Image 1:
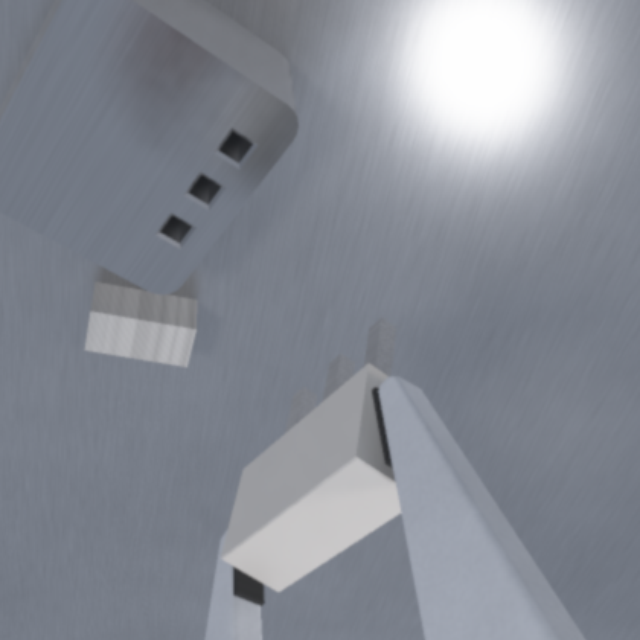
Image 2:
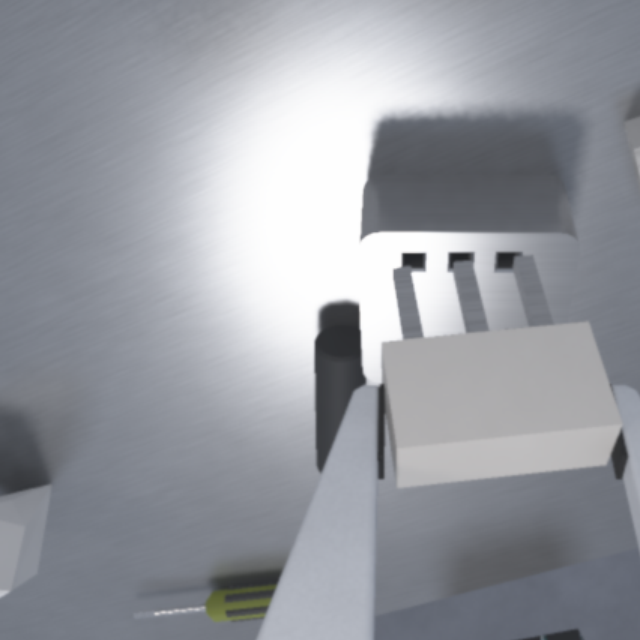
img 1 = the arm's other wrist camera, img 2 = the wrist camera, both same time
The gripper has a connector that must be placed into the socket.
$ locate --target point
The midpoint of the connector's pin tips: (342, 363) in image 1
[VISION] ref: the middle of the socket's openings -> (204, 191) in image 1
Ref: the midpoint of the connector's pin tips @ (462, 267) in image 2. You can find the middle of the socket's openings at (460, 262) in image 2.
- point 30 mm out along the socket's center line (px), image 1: (203, 269)
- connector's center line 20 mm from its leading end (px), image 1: (330, 433)
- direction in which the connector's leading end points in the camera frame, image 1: [0.21, -0.70, 0.69]
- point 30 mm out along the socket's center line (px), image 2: (467, 343)
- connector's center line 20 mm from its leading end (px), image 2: (481, 348)
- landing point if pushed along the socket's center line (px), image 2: (453, 155)
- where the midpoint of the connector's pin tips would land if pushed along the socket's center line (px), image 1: (324, 248)

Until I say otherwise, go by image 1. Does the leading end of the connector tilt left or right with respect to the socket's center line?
right

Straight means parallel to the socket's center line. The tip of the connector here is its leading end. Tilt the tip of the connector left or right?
Left

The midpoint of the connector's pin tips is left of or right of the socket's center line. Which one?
right

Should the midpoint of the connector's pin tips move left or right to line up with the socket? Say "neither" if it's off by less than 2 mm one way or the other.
left

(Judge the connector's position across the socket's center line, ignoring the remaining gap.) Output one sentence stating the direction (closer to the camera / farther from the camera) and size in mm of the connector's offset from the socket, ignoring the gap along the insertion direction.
The connector is 17.2 mm farther from the camera.

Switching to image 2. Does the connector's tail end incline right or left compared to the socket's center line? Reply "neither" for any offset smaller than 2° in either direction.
right

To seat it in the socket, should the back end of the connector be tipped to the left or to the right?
left
